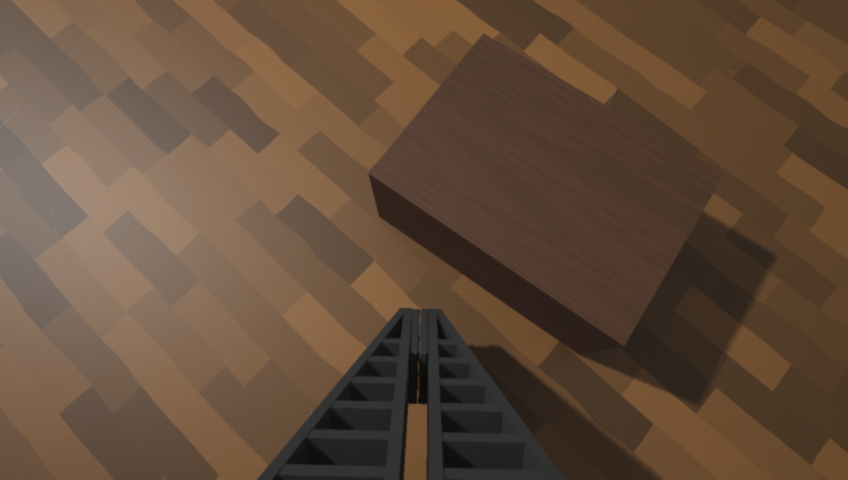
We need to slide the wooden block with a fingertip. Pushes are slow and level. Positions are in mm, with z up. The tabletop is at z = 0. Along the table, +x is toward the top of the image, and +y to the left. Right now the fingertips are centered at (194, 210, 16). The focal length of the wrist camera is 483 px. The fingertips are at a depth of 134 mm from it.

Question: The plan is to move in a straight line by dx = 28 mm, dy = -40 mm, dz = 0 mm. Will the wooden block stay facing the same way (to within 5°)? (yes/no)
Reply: no

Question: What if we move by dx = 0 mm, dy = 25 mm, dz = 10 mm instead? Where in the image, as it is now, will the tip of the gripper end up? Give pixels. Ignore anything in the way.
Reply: (321, 327)

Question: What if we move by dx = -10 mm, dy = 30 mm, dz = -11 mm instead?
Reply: (318, 370)

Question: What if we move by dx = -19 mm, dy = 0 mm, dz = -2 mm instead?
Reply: (419, 405)

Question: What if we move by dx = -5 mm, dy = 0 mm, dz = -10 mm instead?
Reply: (419, 351)
